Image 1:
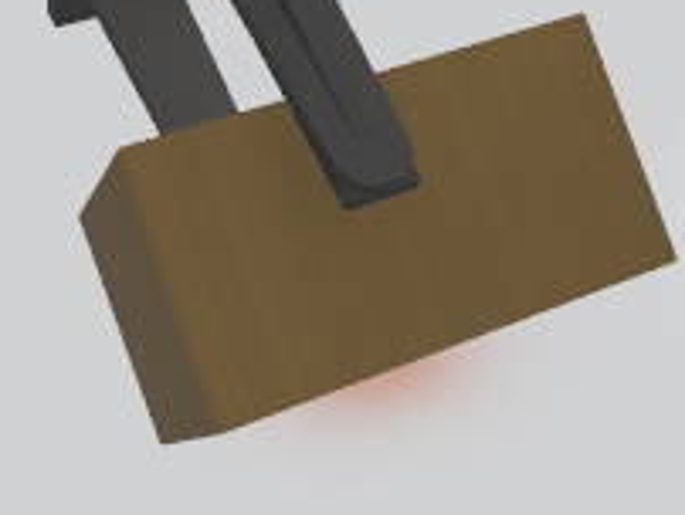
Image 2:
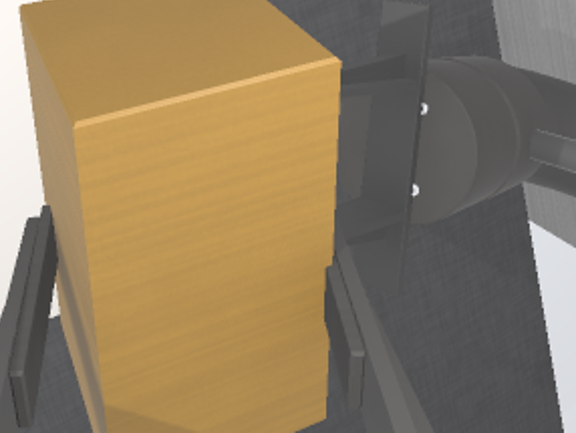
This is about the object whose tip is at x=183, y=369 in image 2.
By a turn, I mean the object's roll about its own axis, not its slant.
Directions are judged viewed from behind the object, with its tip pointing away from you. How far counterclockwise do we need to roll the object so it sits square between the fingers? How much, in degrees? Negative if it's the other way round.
-19
